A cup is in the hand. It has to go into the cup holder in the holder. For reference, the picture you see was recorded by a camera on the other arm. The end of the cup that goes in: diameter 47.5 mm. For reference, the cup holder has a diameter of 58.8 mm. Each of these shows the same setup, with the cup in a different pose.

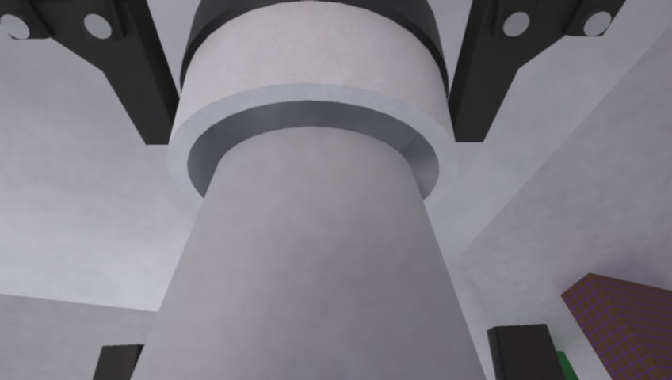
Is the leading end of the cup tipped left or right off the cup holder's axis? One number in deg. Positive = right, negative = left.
0
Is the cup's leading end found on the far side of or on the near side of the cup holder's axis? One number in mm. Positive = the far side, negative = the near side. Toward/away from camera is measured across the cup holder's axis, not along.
1.4
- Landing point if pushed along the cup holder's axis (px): [315, 188]
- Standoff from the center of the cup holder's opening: 0.2 mm

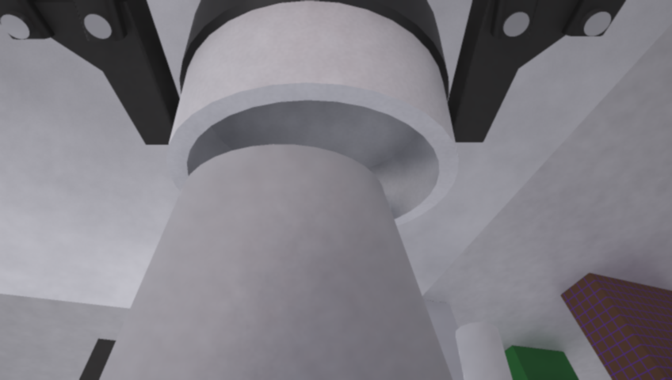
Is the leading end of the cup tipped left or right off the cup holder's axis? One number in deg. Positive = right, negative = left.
-2
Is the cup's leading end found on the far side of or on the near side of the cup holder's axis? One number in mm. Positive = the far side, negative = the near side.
3.2
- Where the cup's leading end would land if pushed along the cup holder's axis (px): [287, 190]
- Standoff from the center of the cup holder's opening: 4.5 mm
